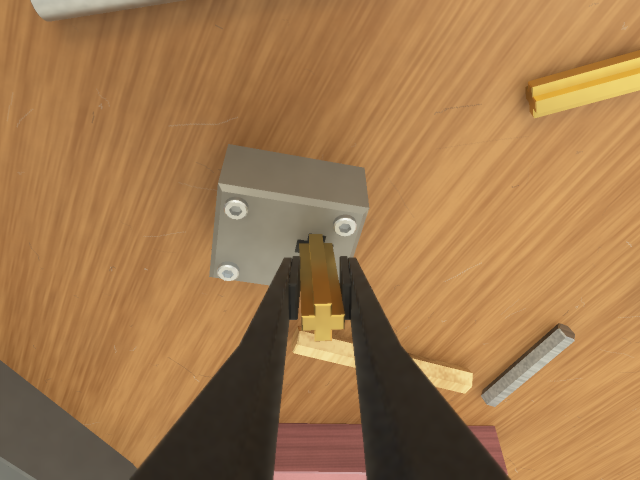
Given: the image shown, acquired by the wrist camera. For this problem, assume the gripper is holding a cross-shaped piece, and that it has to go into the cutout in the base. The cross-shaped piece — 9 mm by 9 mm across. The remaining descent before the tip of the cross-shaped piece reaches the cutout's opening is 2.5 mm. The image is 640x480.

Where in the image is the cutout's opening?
(314, 248)
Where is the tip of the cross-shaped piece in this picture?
(315, 248)
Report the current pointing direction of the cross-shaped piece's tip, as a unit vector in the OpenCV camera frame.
[-0.05, -0.39, 0.92]
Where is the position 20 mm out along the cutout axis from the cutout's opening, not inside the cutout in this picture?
(313, 300)
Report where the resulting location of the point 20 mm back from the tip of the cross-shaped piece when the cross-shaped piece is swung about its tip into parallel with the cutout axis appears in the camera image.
(315, 302)
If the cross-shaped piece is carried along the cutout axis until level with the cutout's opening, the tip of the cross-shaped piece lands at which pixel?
(315, 243)
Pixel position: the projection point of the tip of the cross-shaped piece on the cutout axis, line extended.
(314, 254)
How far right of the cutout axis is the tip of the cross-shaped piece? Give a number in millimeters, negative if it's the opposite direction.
+0.4
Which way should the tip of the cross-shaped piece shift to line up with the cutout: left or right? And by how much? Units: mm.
0.4 mm left
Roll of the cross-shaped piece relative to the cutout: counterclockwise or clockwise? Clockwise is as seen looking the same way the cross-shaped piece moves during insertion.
counterclockwise
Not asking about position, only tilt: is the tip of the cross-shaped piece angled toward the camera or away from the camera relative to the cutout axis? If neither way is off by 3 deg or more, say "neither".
away
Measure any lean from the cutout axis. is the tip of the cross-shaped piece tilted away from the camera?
yes
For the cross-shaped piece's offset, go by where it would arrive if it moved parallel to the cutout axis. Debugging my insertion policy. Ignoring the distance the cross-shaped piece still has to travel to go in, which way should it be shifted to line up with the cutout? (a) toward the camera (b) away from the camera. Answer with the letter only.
b
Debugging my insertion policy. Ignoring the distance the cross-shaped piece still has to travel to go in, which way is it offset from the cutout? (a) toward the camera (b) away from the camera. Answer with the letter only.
a
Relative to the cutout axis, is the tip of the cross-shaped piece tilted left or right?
left
